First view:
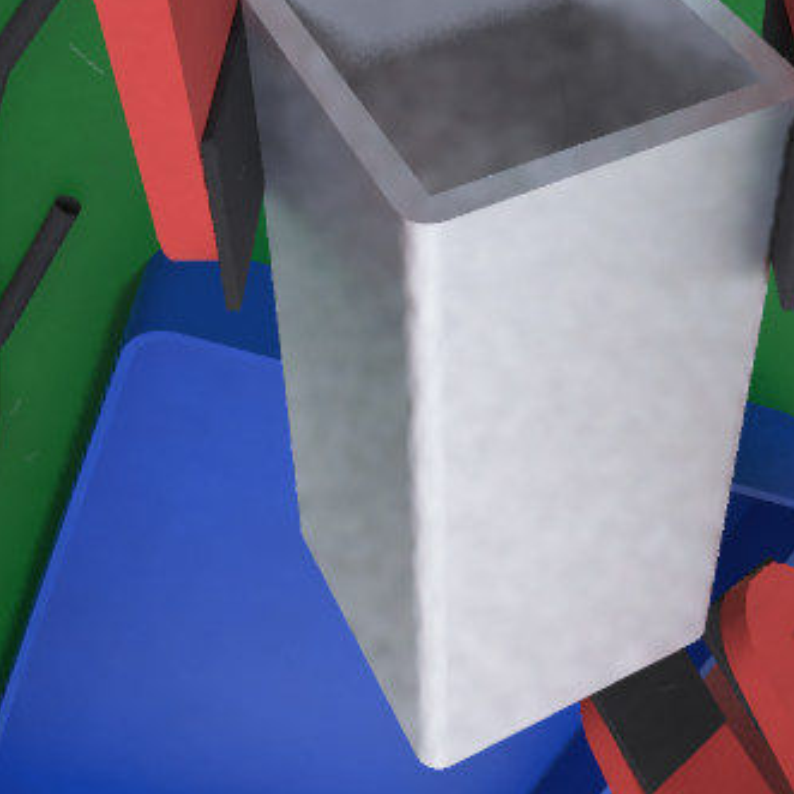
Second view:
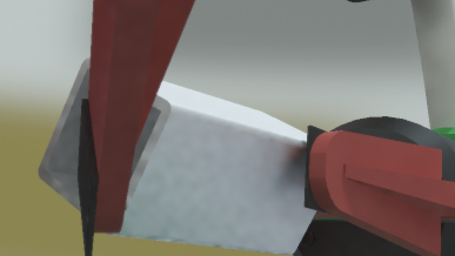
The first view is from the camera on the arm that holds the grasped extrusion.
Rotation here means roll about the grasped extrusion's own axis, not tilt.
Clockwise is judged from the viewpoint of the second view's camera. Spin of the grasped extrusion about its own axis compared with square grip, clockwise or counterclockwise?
Clockwise
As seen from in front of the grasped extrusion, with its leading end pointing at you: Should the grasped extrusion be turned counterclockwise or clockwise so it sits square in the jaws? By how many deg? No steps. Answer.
29° counterclockwise
